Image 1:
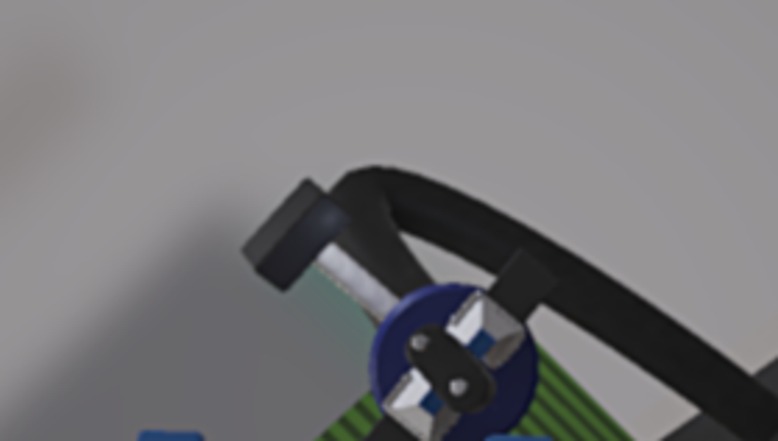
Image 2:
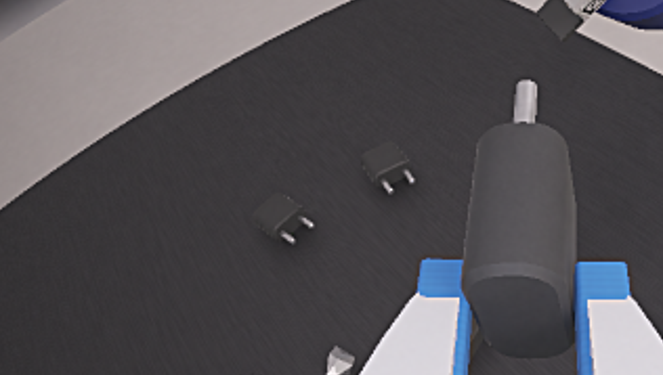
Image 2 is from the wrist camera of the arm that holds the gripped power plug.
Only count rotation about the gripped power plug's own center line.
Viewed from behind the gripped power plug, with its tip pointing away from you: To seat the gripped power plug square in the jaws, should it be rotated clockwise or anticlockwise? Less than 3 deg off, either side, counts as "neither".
clockwise

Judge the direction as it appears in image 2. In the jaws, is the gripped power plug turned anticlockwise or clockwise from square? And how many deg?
anticlockwise, 9 deg

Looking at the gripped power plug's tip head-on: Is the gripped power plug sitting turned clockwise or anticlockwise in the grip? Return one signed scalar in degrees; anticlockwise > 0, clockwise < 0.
-9

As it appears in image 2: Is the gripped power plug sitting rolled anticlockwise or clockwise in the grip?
anticlockwise
